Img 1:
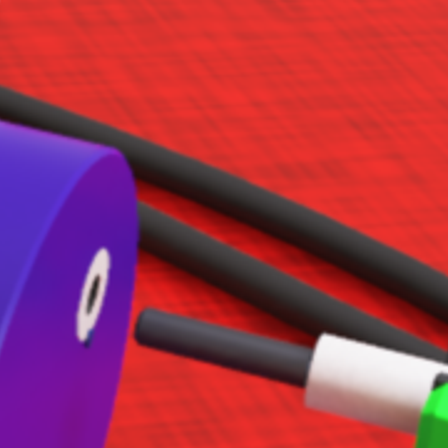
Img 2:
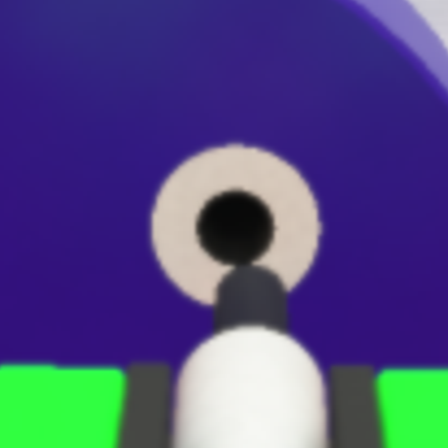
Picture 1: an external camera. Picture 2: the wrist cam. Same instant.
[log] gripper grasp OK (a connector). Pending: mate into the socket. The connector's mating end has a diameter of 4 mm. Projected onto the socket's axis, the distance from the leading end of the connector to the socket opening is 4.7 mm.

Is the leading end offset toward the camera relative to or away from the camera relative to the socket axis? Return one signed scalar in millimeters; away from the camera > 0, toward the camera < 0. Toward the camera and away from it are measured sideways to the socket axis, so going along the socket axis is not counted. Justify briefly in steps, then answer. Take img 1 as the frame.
Img 1: leading end at (137, 324), socket at (92, 294)
Img 2: leading end at (251, 296), socket at (235, 228)
Let g be the gap along the axis, d the offset away from img 1's camera, and s the offset downward in img 1
s ≈ 1.8 mm
In img 1 it looks 5.0 mm out along the axis: 0.98 g + 0.21 d = 5.0
In img 2 it looks 0.9 mm across the axis (right is positive): 0.88 d - 0.48 s = 0.9
Solving: g = 4.7 mm, d = 2.0 mm
Final answer: 2.0
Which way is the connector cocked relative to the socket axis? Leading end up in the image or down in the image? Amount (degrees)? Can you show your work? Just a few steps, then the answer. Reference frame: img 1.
Leading end at (137, 324)
20 mm back along its center line: (335, 376)
If it were straight, that would be at (335, 376)
The difference has a component of 0.0 px up in the image
At about 10.29 px/mm, that's 0.0 / 10.29 = 0.0 mm
Its rear end leans asin(0.0 / 20) = 0° that way
Final answer: 0 degrees
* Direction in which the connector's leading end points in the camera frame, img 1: [-0.91, -0.23, 0.34]
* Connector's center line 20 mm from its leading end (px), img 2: (250, 412)
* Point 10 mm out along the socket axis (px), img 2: (234, 277)
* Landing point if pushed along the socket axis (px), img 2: (251, 273)
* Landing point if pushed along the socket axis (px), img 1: (92, 313)
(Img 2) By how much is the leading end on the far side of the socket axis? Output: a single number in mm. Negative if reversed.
2.6
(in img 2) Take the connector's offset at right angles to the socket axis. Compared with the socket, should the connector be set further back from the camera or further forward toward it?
Further forward
